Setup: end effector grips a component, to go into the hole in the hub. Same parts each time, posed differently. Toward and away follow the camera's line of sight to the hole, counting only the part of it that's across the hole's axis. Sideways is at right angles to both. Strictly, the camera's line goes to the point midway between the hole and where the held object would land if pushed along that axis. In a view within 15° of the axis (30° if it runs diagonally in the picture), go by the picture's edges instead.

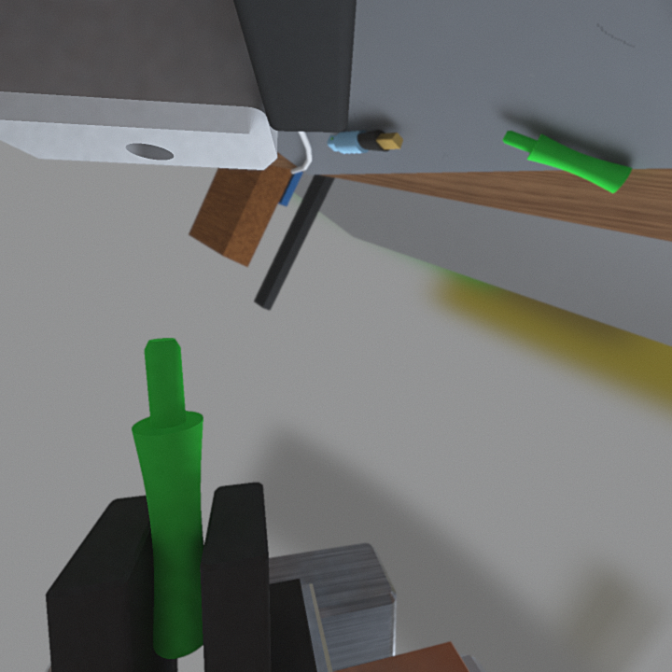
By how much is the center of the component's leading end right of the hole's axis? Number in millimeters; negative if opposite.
0.6
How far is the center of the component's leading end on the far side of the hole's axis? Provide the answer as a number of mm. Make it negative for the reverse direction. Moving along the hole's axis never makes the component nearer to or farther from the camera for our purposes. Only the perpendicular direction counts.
2.9
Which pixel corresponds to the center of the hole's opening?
(150, 152)
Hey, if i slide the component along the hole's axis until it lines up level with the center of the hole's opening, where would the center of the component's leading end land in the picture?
(155, 159)

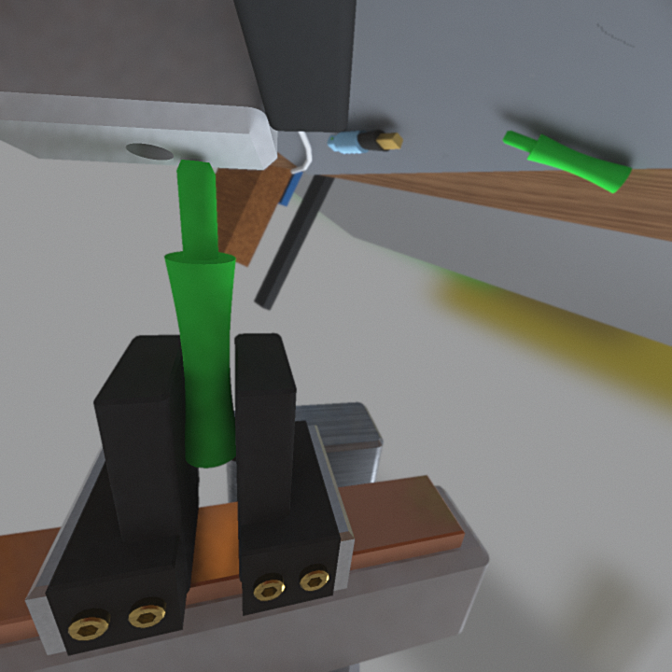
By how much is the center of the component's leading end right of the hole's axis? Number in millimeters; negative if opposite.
5.6
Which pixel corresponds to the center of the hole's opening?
(150, 152)
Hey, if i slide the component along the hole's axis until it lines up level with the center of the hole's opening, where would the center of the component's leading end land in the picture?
(195, 156)

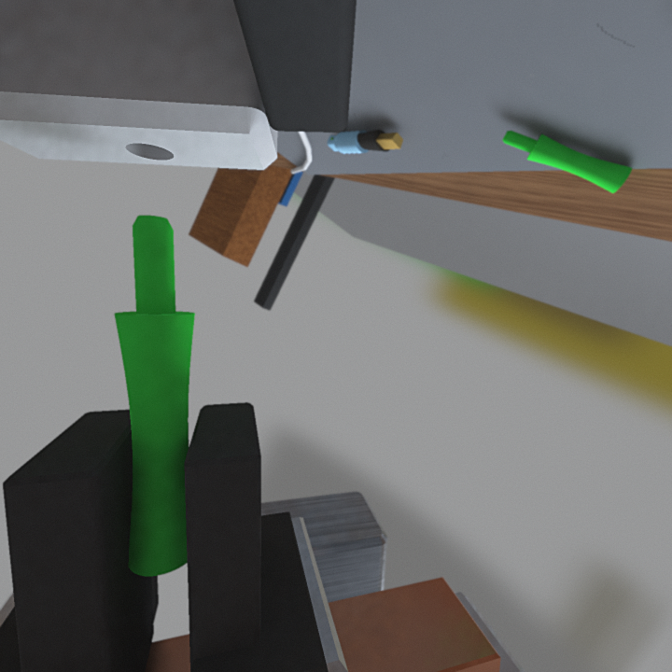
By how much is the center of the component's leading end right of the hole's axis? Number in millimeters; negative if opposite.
0.0
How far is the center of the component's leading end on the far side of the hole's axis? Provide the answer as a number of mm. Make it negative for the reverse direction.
0.0
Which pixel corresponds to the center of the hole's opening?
(150, 152)
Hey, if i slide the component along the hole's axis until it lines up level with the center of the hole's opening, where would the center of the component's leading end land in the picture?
(150, 152)

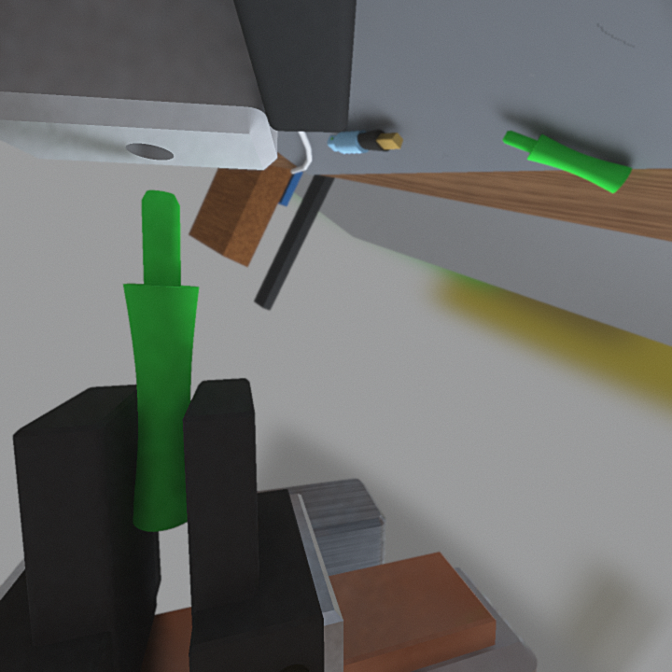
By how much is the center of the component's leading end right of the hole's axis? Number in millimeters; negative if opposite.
1.1
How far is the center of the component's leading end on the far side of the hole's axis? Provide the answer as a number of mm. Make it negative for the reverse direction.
2.4
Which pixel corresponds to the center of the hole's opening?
(150, 152)
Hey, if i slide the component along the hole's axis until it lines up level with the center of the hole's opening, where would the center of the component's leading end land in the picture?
(159, 159)

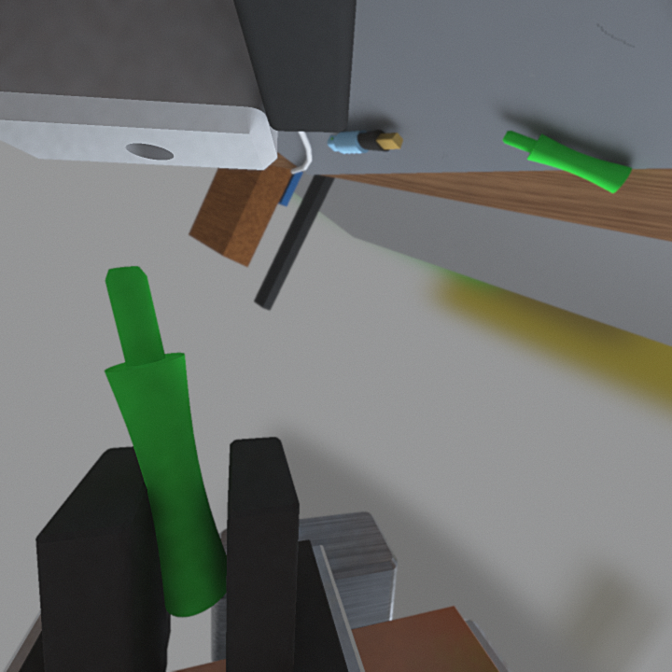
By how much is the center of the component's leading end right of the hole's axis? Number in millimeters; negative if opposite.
-3.7
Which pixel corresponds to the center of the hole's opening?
(150, 152)
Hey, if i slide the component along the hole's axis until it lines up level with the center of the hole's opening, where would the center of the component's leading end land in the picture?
(118, 146)

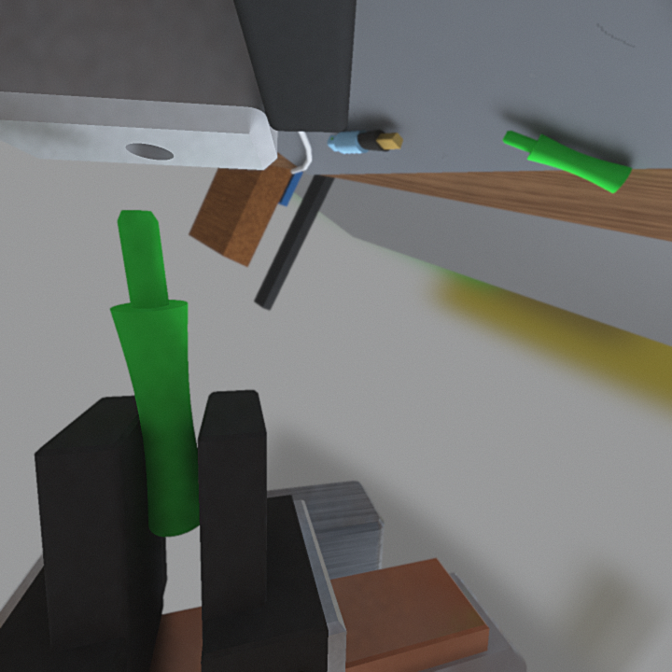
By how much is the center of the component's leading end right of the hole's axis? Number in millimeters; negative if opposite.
-1.9
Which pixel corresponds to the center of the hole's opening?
(150, 152)
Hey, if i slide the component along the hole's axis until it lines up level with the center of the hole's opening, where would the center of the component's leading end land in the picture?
(134, 151)

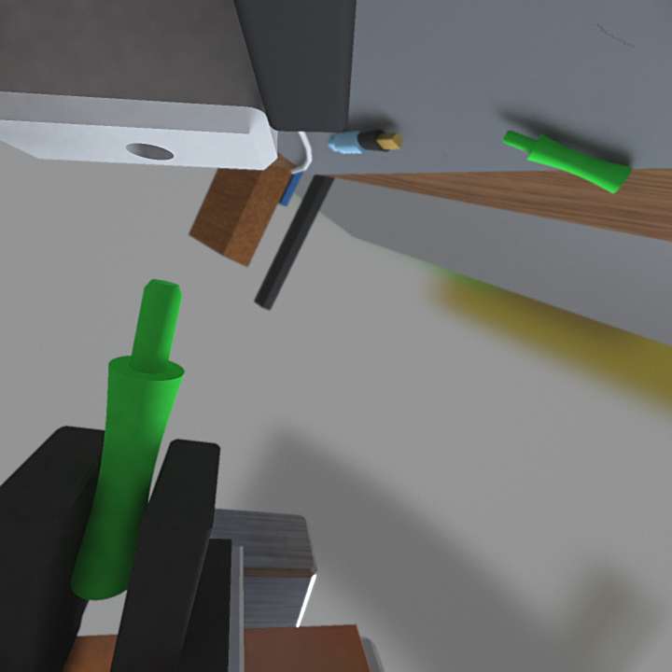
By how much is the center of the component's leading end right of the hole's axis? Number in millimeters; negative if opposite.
1.3
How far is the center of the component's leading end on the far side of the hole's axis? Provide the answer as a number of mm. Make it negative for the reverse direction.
0.7
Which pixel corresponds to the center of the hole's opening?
(150, 152)
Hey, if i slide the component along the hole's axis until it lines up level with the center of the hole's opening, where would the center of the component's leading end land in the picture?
(161, 155)

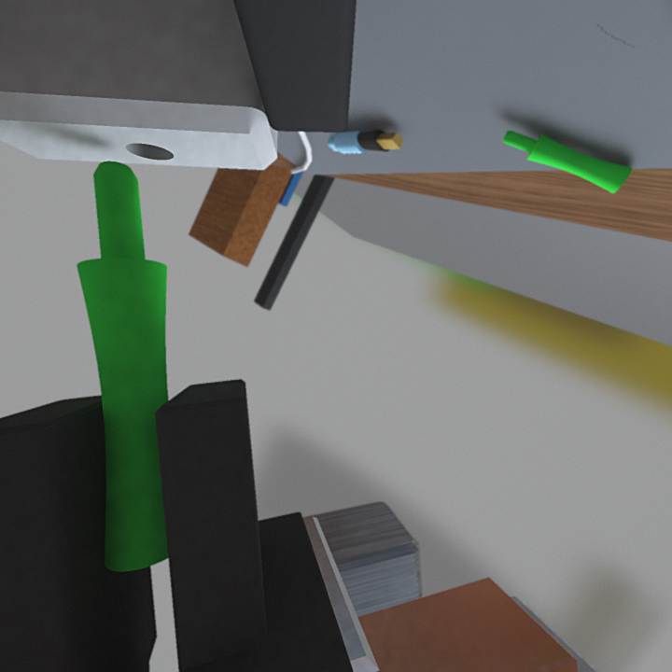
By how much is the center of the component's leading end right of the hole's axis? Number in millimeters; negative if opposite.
-4.1
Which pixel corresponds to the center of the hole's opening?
(150, 152)
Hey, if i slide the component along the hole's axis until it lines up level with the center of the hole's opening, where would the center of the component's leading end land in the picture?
(114, 147)
